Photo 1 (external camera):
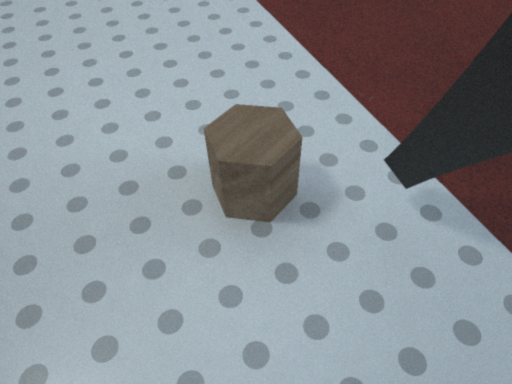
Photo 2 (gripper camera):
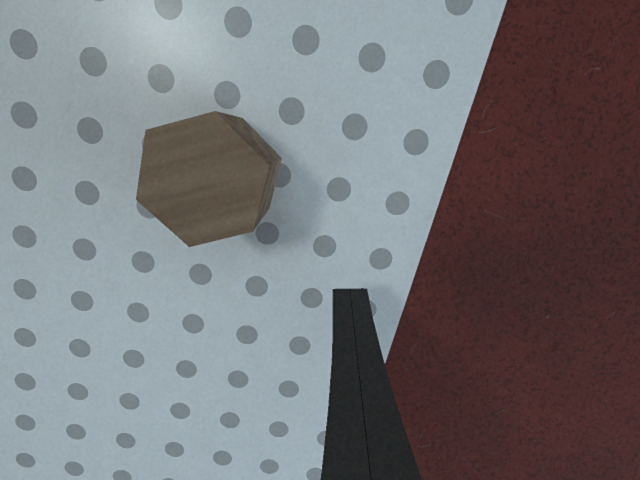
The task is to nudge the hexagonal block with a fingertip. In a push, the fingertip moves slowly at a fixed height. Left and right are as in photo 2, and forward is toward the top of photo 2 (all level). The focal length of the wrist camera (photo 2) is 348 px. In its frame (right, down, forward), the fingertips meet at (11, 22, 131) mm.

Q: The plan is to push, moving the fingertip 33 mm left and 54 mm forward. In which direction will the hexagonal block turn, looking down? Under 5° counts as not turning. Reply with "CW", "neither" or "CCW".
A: CCW

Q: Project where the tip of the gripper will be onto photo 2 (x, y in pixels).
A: (254, 151)

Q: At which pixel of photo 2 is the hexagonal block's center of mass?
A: (218, 176)

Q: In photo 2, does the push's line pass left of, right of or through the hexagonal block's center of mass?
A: Right of it

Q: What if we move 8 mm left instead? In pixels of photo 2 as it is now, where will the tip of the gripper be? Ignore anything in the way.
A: (327, 299)

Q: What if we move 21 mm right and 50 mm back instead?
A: (395, 408)
